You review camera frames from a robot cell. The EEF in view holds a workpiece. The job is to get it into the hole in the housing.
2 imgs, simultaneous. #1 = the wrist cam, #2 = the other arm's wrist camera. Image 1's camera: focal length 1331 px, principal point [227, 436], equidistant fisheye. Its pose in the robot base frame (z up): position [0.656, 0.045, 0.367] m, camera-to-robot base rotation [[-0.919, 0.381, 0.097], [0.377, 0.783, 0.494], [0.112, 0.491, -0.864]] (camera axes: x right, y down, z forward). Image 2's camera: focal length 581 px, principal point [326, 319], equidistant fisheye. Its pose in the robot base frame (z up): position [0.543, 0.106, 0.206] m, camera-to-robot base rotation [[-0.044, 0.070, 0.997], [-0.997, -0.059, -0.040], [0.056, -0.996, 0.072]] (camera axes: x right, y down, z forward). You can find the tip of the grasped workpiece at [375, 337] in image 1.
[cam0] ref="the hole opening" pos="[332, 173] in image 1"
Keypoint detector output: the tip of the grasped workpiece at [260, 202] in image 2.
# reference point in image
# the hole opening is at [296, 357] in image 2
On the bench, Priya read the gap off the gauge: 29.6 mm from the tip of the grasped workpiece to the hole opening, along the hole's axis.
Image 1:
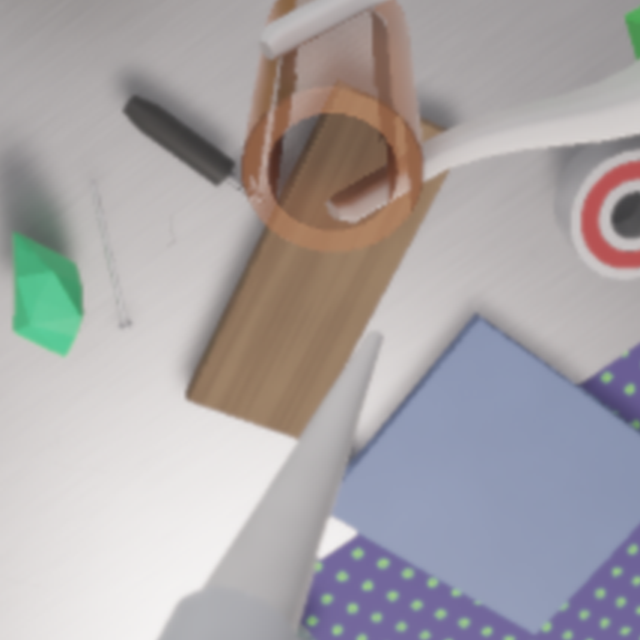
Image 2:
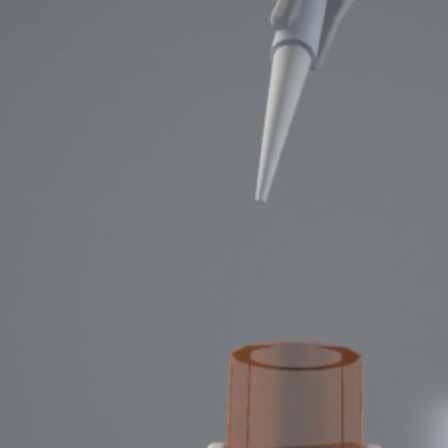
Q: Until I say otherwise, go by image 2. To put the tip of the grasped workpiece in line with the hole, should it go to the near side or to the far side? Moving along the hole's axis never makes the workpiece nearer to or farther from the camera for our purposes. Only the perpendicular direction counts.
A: far side

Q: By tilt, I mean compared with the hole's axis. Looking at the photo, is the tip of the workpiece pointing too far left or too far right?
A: It's pointing too far left.

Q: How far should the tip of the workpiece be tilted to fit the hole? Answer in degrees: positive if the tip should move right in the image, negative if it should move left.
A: +6°

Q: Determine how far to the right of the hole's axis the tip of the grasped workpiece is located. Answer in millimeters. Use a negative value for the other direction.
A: -7.6

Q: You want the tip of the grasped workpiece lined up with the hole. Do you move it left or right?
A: right

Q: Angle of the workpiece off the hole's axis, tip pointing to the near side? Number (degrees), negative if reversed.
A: +12

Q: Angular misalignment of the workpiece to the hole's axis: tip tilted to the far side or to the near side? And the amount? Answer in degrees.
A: 12 degrees to the near side
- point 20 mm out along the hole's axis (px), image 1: [329, 247]
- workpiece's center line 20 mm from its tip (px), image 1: [328, 438]
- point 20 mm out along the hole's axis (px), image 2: [297, 254]
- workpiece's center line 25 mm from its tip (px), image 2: [278, 119]
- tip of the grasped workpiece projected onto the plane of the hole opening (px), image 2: [253, 352]
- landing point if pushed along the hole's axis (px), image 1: [373, 215]
